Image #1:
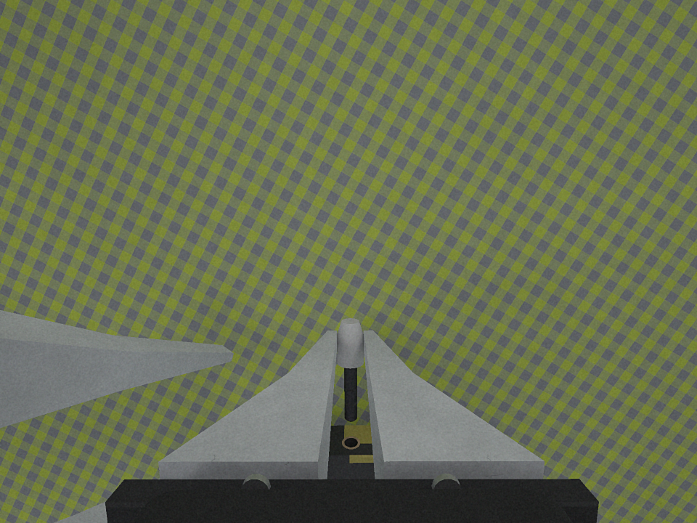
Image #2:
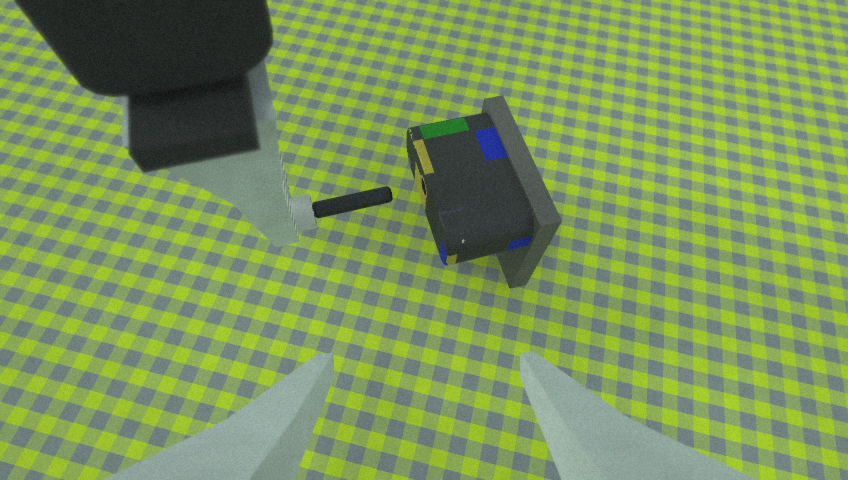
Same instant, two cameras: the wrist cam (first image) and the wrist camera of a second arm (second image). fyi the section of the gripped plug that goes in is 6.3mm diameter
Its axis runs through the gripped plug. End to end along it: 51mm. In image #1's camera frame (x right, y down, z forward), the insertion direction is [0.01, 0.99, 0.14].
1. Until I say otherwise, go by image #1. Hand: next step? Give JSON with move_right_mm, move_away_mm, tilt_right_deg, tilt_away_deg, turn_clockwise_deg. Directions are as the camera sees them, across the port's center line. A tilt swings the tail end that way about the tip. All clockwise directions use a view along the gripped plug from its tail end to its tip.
{"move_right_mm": 0.0, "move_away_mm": 0.0, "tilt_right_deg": 0, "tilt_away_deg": 0, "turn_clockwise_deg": 0}

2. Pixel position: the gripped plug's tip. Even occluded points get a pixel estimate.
(350, 419)

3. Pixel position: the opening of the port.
(351, 442)

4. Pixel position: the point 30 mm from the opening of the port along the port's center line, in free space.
(350, 386)

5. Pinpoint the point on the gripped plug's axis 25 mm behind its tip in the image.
(350, 371)

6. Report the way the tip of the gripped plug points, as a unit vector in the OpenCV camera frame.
[0.01, 0.99, 0.14]

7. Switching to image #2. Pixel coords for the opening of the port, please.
(423, 186)

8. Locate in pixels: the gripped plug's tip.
(391, 193)

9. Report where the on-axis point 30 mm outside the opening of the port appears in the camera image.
(347, 203)

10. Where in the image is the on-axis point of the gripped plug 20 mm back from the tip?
(339, 204)

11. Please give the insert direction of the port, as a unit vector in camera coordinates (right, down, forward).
[0.96, -0.23, 0.15]

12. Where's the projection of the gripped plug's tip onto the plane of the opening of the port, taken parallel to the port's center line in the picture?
(423, 186)

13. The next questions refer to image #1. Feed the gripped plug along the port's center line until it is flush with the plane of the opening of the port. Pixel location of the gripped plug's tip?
(351, 442)
